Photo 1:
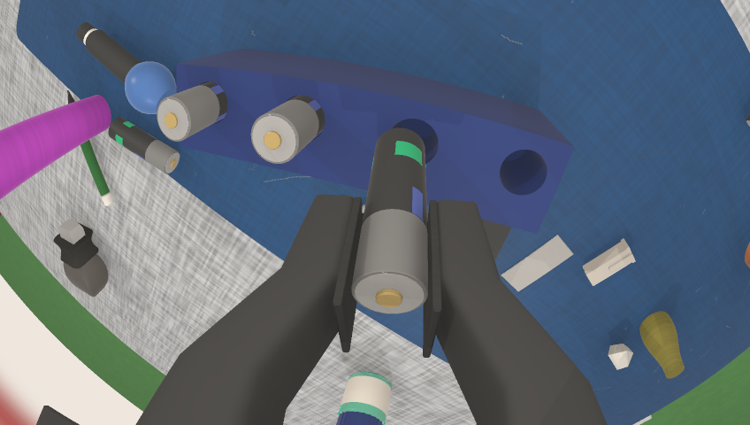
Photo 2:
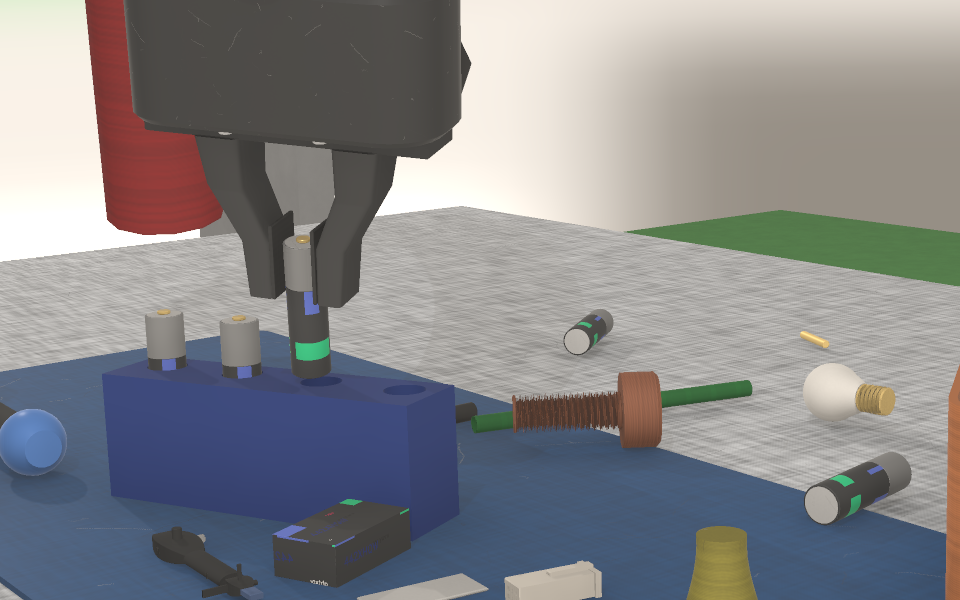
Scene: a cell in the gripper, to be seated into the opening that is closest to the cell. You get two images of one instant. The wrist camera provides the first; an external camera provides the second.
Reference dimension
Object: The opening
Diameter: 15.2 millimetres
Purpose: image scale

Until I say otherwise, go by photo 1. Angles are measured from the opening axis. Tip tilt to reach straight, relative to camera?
10.5° away from the camera.
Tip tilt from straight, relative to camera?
10.5° toward the camera.
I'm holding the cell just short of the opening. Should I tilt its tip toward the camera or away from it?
Away from the camera.
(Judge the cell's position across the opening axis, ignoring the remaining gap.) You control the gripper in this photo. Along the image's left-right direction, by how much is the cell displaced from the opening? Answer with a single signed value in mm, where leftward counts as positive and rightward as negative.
+3 mm
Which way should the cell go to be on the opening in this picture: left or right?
right
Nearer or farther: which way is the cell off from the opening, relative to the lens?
Farther
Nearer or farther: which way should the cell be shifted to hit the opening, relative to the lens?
Nearer
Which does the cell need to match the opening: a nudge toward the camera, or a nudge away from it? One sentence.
It needs a nudge toward the camera.
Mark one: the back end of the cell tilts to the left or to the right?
right
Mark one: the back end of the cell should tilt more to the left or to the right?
left
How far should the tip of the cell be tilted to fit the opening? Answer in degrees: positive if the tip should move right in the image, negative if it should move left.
+8.3°
